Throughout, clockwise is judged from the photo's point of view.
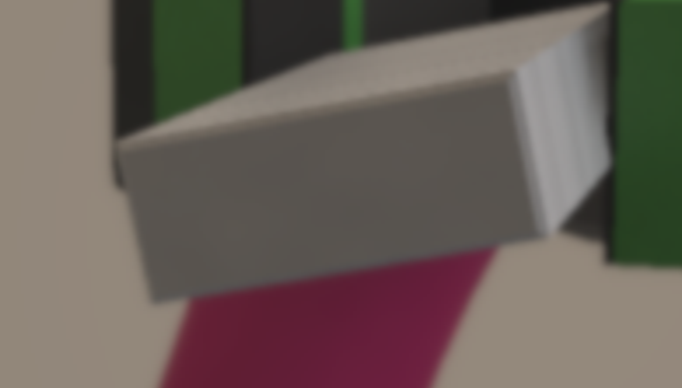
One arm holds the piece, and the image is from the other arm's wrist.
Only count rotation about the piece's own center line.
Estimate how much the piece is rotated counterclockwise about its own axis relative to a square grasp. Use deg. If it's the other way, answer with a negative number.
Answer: 12
